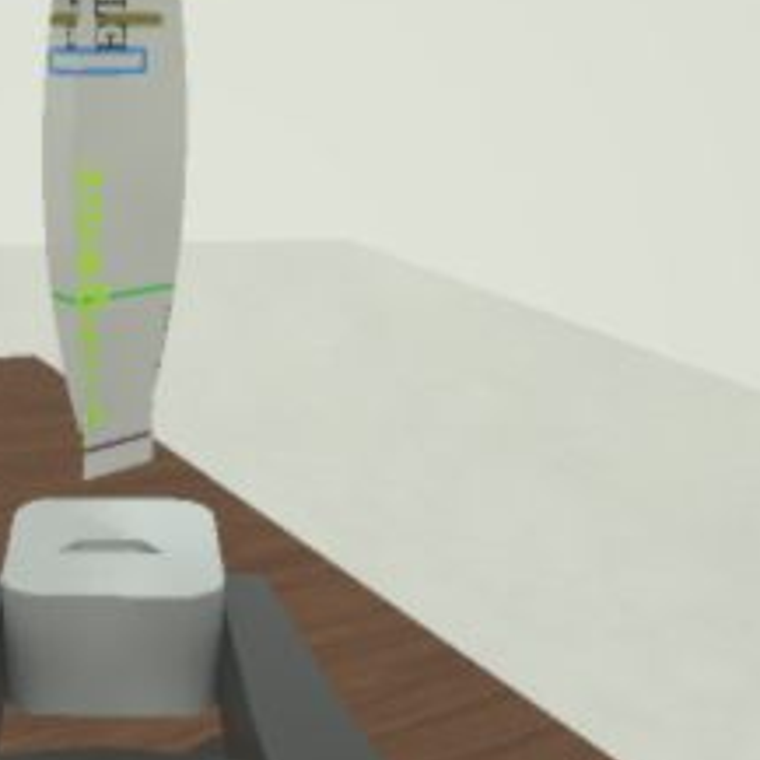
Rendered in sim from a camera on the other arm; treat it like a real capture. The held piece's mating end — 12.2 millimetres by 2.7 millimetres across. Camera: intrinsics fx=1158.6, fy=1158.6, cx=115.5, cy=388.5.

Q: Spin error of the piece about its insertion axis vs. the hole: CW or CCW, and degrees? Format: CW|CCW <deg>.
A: CCW 39
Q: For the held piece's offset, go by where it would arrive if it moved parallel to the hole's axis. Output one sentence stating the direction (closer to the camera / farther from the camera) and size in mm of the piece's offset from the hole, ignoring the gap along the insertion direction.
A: The piece is 1.8 mm farther from the camera.
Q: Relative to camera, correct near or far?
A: Near
